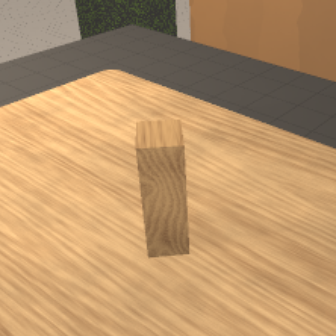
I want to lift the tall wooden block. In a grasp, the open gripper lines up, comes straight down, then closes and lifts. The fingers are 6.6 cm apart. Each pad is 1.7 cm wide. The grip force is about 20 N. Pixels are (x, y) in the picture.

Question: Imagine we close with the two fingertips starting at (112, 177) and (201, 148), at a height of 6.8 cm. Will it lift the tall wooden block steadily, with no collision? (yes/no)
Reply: yes
